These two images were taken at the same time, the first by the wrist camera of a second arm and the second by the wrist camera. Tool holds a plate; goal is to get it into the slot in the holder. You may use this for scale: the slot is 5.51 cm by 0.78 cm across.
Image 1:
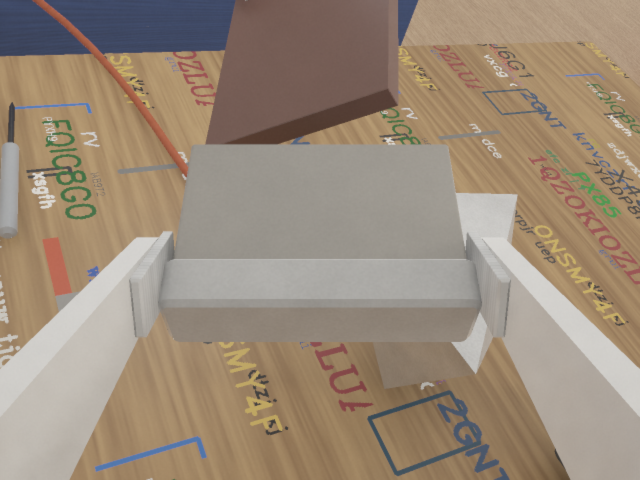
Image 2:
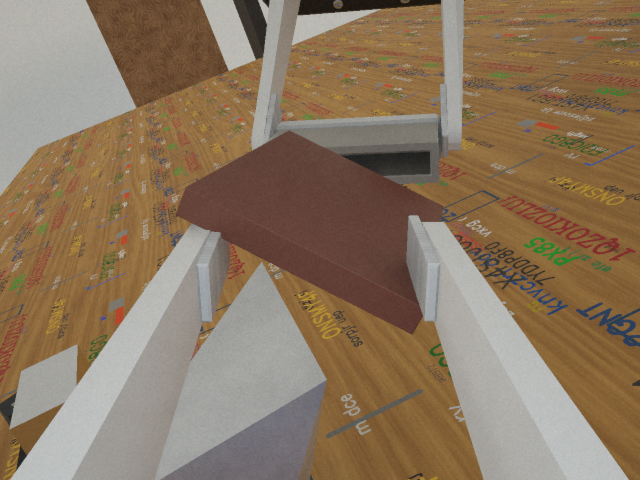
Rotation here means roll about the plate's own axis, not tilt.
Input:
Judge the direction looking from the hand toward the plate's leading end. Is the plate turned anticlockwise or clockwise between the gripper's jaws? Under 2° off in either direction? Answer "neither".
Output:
clockwise
